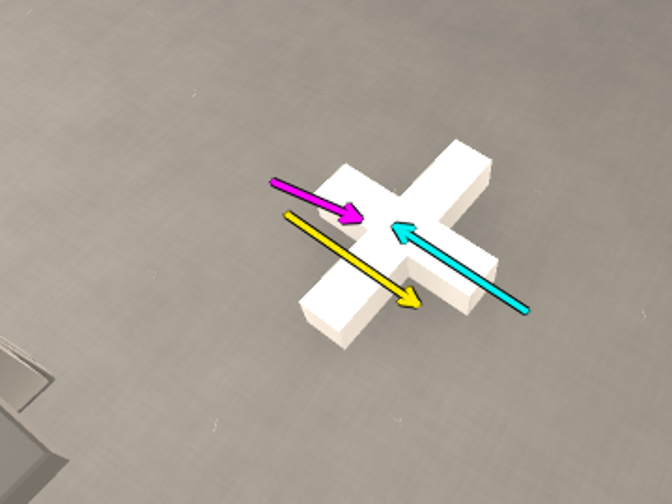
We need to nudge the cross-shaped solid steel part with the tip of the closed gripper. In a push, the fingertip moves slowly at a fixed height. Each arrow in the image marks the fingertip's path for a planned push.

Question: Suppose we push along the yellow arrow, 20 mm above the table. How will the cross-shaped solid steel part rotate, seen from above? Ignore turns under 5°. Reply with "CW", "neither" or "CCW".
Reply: CCW
